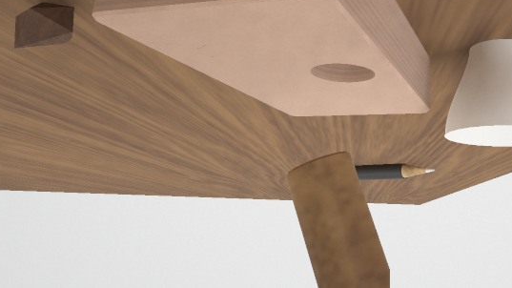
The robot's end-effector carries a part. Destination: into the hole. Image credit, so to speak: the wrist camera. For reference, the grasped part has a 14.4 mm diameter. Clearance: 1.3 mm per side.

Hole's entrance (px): [342, 73]
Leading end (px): [317, 163]
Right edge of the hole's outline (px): [375, 75]
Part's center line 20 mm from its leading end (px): [348, 258]
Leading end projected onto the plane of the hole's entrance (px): [326, 55]
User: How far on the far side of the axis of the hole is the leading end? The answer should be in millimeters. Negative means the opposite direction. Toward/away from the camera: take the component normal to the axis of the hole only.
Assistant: -14.3
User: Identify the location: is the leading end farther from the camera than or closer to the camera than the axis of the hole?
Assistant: Closer
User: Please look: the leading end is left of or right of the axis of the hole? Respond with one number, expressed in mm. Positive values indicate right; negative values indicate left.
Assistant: -4.3
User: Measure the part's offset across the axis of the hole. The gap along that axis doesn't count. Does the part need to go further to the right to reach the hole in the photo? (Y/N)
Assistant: Y
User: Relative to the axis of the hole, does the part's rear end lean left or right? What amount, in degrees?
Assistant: Right, 22 degrees
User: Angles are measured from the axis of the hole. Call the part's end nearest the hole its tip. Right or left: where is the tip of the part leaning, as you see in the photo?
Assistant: left
